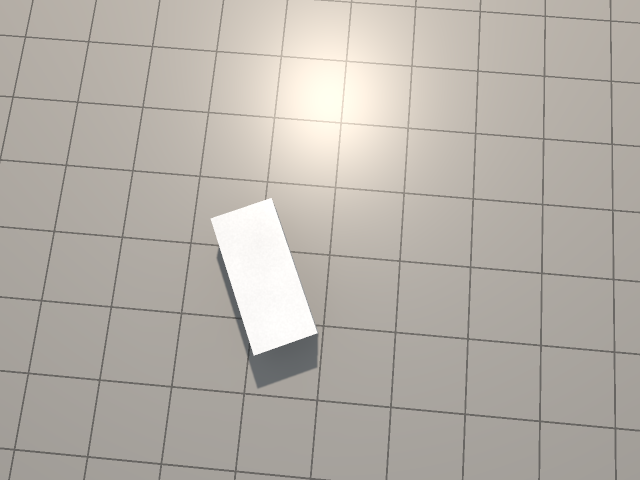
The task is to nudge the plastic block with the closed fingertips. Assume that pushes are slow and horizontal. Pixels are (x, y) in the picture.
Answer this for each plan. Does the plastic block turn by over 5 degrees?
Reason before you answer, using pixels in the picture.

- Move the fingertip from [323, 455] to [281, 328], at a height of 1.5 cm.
Center of mass: [266, 277]
The line of the push goes through the center of mass.
That leaves almost no lever to turn it.
Answer: No
